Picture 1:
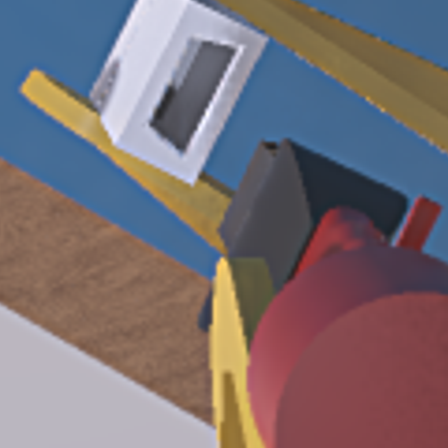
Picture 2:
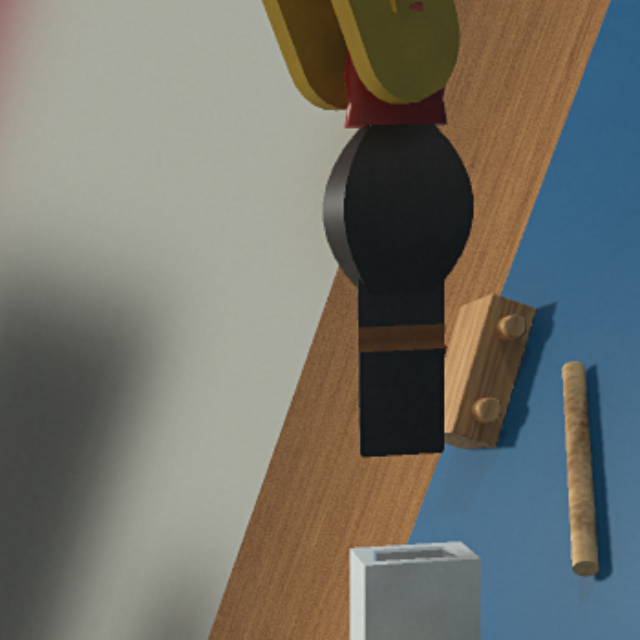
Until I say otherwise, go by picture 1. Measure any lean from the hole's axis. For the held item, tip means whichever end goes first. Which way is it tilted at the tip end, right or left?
right

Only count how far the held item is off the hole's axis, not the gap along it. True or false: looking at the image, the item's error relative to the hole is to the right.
True

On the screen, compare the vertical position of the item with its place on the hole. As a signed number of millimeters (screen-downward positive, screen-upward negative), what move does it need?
-5.2 mm
